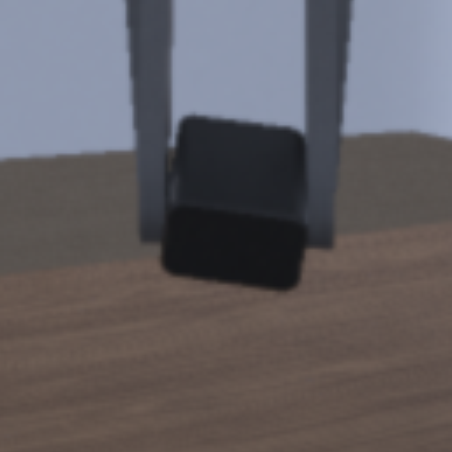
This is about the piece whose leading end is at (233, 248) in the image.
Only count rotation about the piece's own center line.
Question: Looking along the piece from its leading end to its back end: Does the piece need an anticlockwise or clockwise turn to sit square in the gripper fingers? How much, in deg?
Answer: Anticlockwise, 7 deg
